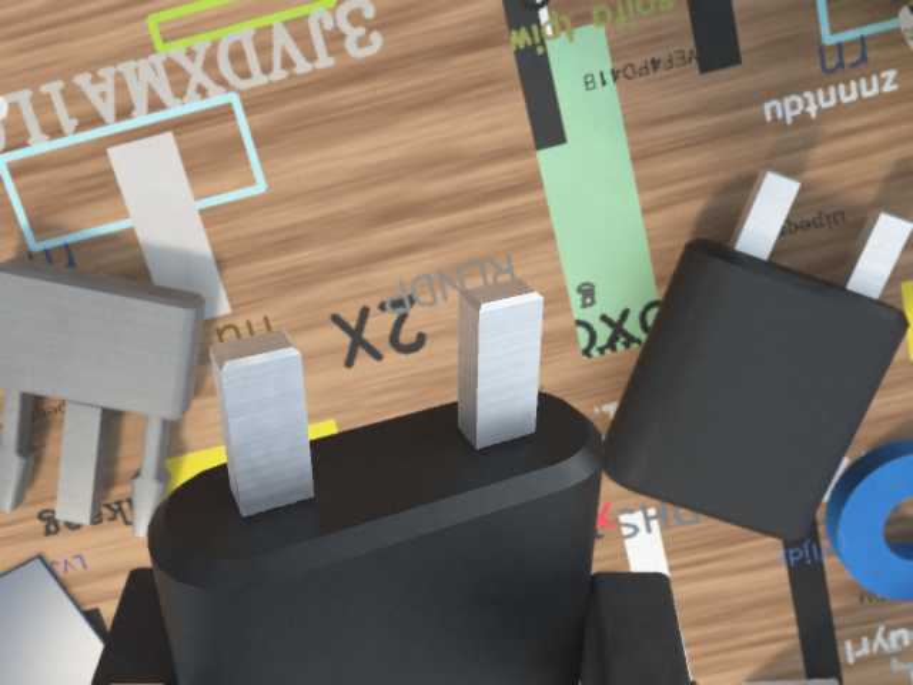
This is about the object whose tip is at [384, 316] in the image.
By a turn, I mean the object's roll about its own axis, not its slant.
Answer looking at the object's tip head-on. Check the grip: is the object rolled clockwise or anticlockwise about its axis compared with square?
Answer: Anticlockwise
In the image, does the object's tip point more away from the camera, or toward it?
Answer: Toward
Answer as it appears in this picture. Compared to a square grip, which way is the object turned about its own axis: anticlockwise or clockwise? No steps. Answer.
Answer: Anticlockwise
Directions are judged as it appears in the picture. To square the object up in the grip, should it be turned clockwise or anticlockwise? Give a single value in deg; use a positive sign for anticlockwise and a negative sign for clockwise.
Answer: -26
